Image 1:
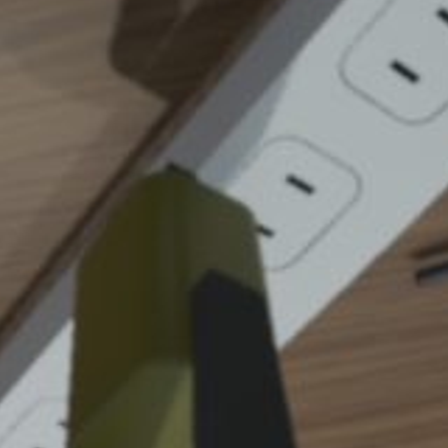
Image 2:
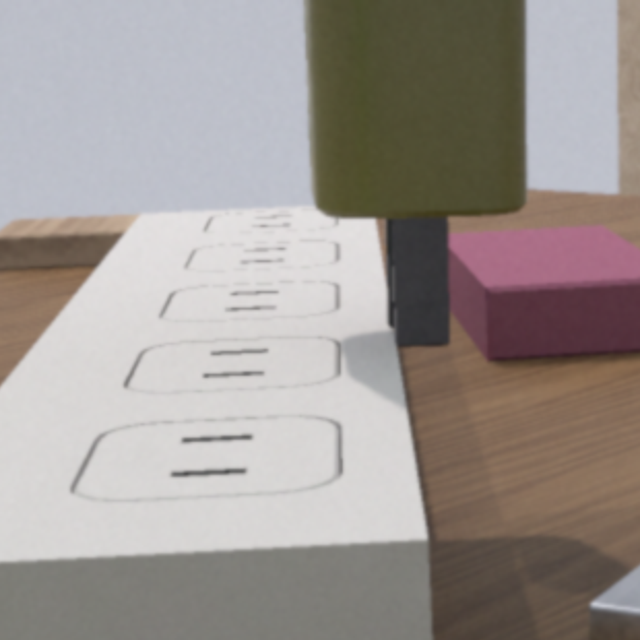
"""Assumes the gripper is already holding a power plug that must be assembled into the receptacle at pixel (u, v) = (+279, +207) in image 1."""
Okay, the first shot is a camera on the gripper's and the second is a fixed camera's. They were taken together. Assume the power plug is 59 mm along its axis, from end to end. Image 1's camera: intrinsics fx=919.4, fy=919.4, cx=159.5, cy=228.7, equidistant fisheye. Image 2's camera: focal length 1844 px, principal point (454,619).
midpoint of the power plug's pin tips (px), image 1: (162,193)
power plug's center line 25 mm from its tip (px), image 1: (166,282)
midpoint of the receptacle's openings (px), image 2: (236,362)
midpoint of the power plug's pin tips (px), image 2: (418,336)
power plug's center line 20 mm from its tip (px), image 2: (414,163)
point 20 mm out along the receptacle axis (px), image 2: (222,182)
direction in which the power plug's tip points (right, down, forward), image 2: [0.01, 0.95, 0.32]
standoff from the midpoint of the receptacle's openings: 0 mm
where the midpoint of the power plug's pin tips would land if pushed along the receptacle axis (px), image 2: (418,338)
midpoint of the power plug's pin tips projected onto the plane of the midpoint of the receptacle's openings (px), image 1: (162,192)
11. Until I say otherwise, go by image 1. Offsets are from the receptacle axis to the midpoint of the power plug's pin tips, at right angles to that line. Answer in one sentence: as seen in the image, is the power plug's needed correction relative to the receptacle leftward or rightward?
Its needed correction is rightward.
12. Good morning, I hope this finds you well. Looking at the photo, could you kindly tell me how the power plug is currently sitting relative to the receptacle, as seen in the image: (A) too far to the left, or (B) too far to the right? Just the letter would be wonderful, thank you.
A
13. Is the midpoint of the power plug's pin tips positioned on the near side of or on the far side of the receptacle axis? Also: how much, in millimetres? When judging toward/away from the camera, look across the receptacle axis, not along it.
8 mm to the near side
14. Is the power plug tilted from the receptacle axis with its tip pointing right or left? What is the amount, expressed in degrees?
1° right
